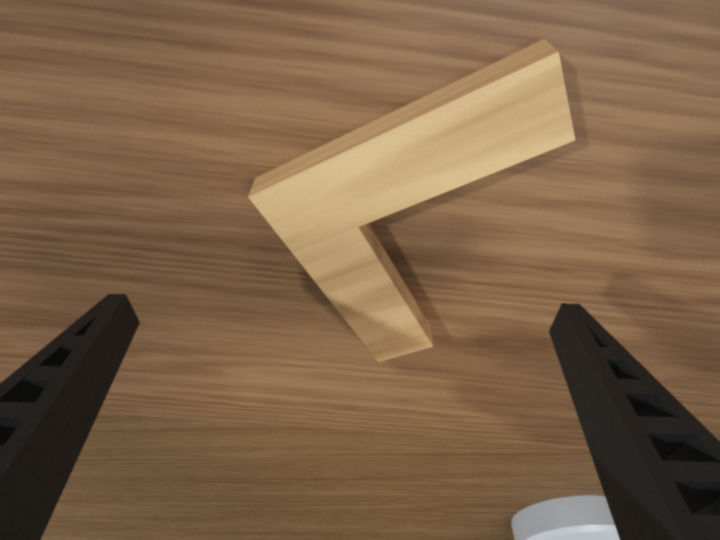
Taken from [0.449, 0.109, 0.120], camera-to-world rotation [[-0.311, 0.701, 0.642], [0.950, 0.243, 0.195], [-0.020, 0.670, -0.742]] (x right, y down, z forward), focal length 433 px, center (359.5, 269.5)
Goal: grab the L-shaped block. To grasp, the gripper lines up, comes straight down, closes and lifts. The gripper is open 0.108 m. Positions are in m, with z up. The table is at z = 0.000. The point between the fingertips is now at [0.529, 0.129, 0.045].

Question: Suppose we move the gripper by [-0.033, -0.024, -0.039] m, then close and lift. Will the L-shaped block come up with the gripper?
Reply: No.

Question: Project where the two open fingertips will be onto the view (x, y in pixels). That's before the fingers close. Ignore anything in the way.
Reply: [97, 99] and [505, 106]

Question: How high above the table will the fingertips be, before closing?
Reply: 0.006 m

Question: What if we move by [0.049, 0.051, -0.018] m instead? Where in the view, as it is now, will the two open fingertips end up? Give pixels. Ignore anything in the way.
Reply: [294, 385] and [577, 391]

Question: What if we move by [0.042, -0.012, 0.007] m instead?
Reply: [86, 407] and [444, 415]

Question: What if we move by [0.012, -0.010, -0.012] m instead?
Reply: [115, 297] and [486, 305]

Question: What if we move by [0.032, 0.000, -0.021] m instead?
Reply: [160, 323] and [478, 329]

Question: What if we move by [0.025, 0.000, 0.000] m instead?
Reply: [135, 363] and [503, 371]

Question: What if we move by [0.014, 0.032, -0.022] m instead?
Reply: [263, 308] and [592, 315]

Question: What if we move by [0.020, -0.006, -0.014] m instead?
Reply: [132, 311] and [482, 319]
